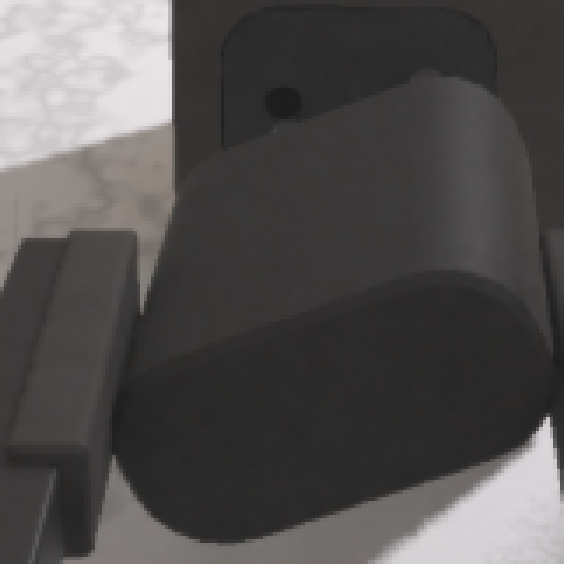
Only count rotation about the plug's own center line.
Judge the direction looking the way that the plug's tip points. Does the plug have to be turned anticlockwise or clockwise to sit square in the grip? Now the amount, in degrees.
Clockwise, 24°

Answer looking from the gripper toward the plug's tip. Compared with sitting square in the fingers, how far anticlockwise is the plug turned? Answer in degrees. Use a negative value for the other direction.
24
